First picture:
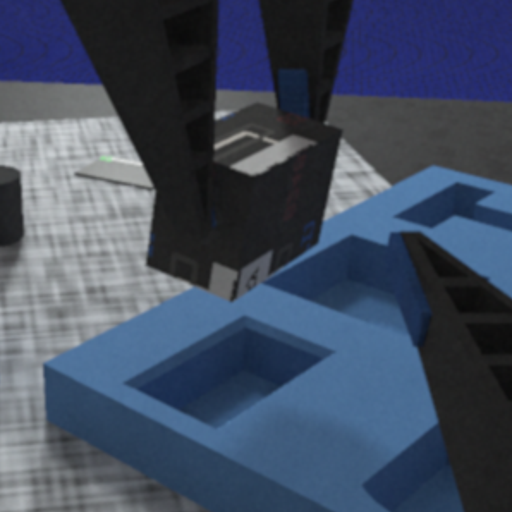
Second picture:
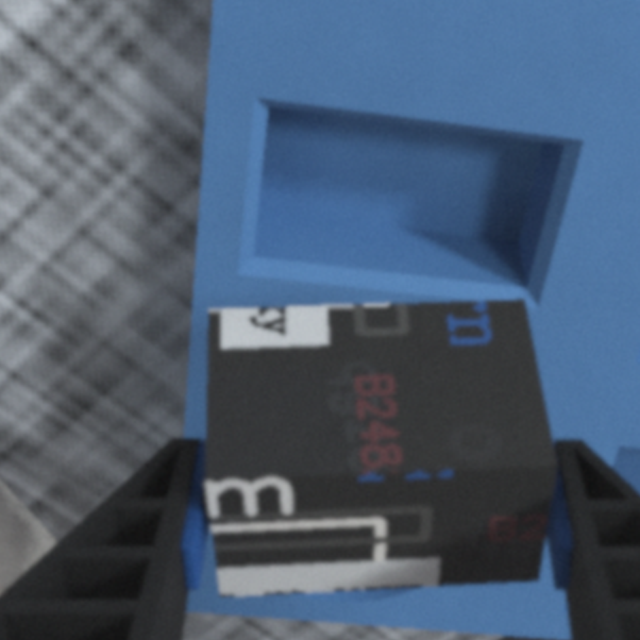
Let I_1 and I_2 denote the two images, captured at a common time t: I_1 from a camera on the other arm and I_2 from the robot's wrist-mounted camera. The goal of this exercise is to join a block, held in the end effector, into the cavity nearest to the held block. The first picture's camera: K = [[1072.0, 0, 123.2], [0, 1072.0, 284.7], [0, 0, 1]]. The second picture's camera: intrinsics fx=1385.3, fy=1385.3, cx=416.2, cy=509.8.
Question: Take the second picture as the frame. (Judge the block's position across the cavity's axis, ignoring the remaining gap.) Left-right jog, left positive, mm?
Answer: -6 mm

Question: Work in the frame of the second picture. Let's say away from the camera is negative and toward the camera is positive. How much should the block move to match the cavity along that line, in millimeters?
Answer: +3 mm

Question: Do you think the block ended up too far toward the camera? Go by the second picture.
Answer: No

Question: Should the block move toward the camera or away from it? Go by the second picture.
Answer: toward

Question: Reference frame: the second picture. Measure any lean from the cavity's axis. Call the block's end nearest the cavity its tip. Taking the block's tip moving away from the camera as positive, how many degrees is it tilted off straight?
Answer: -7°

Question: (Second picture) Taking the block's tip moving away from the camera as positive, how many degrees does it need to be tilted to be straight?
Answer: 7°

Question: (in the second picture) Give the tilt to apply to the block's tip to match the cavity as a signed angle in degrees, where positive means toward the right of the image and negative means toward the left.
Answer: +2°

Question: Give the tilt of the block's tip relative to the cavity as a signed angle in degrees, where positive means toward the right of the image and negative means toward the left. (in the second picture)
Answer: -2°

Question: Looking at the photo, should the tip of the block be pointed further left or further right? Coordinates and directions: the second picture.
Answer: It should be pointed further right.

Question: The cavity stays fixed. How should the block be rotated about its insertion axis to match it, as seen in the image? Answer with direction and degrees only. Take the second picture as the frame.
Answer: clockwise 8 degrees
